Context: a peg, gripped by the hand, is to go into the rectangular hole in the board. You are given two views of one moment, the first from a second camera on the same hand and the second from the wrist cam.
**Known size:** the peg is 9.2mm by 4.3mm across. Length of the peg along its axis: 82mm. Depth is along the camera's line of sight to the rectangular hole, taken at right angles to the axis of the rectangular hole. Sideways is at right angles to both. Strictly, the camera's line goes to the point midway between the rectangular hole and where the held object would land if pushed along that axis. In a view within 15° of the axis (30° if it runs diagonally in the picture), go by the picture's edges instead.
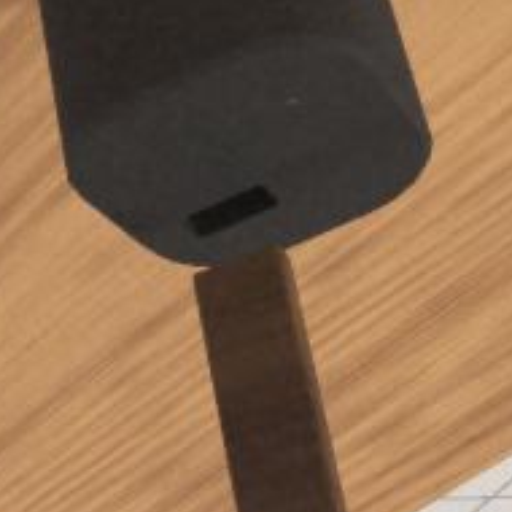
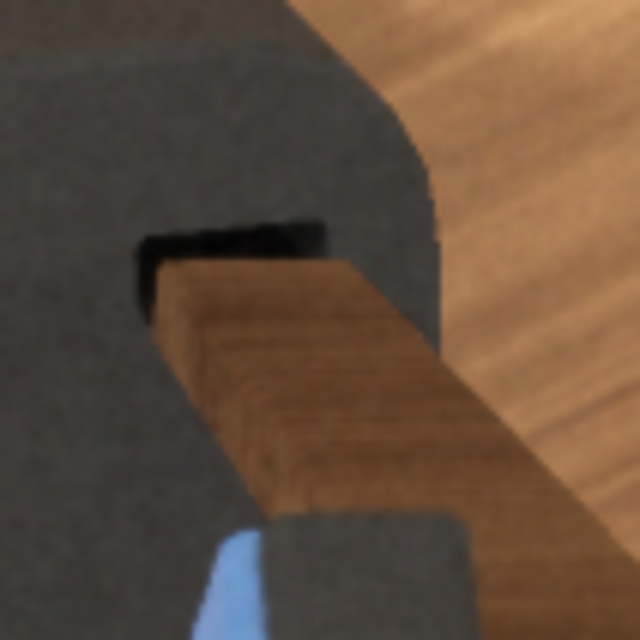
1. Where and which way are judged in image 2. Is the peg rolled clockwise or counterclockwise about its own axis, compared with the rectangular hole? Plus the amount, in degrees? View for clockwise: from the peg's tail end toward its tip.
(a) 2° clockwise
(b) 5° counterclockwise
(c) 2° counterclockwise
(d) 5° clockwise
d
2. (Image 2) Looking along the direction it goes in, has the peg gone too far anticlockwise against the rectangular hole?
No
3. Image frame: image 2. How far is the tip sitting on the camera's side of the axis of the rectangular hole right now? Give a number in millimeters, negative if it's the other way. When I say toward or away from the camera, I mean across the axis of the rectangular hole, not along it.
0
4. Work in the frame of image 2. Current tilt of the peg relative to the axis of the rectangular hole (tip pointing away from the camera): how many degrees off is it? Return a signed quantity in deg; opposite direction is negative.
1
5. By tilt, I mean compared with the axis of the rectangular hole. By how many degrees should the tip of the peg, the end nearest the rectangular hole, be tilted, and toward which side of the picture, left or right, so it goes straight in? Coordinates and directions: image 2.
2° to the right
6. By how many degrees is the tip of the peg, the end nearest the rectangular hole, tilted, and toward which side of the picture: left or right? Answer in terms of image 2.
2° to the left
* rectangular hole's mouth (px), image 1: (229, 212)
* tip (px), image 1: (241, 268)
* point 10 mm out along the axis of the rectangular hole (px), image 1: (248, 298)
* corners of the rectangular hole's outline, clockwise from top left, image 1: (177, 221), (261, 183), (281, 203), (199, 239)
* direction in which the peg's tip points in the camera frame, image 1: [-0.21, -0.87, 0.45]
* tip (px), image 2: (253, 305)
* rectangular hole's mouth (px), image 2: (233, 273)
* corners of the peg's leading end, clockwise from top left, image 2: (156, 261), (354, 257), (350, 349), (154, 353)
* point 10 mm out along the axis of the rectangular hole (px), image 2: (264, 324)
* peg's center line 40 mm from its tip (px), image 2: (444, 545)
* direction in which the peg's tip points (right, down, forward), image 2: [-0.01, -0.34, 0.94]
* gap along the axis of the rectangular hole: 7 mm
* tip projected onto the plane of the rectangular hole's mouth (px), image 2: (233, 272)
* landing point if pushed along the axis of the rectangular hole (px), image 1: (229, 212)
